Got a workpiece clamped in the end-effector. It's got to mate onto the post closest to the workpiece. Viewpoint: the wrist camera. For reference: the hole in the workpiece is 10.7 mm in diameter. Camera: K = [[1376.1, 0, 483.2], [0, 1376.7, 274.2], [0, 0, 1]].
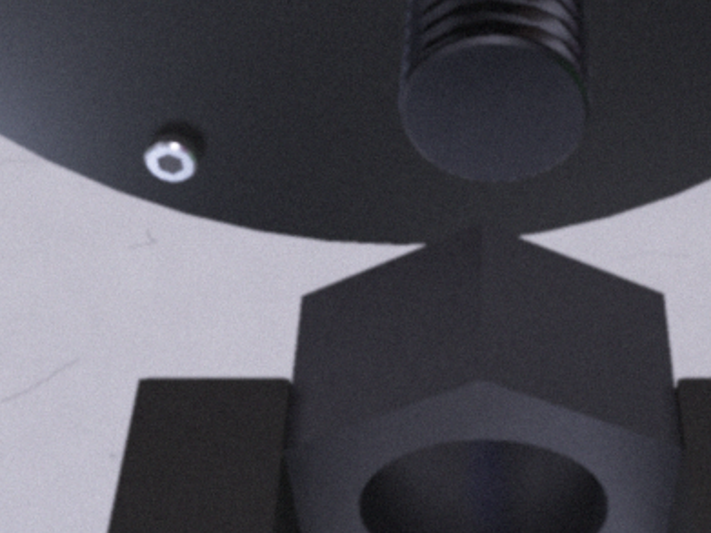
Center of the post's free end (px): [495, 115]
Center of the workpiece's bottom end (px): [483, 354]
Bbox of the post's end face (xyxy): [400, 39, 589, 184]
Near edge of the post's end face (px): [496, 39]
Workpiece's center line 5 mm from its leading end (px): [483, 442]
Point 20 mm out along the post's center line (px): [488, 436]
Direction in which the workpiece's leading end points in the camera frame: [0.00, -0.75, 0.66]
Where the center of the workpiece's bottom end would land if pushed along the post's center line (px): [488, 177]
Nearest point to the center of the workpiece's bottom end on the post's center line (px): [491, 293]
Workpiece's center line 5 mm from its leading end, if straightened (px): [481, 441]
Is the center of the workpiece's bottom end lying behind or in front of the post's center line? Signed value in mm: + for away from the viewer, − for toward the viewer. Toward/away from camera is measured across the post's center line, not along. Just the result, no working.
+4.2
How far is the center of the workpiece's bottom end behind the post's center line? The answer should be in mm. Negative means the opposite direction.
+4.2
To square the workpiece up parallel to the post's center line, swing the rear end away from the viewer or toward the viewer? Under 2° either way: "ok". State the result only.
ok
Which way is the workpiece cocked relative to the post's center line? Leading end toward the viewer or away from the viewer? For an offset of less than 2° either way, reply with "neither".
neither
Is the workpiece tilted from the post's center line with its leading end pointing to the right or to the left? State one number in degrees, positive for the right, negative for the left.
-1
